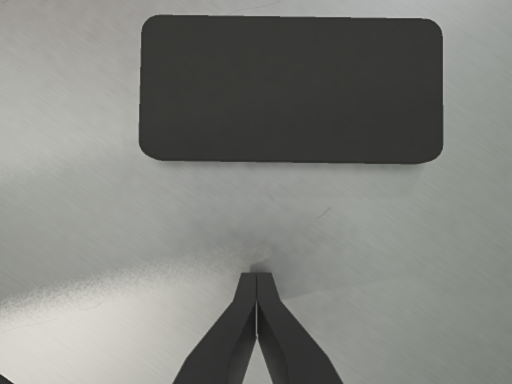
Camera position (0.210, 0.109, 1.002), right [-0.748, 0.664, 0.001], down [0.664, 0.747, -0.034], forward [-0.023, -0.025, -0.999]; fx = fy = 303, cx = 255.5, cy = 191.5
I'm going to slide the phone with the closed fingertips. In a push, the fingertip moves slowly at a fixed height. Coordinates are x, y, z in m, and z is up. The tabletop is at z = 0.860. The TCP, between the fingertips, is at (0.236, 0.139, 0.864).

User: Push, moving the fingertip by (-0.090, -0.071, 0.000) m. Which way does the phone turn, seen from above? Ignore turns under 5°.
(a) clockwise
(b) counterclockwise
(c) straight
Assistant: c

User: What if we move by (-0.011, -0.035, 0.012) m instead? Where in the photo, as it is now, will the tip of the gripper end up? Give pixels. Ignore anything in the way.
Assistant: (220, 216)

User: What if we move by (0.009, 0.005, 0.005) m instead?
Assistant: (248, 314)

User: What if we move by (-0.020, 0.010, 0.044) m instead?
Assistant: (328, 312)
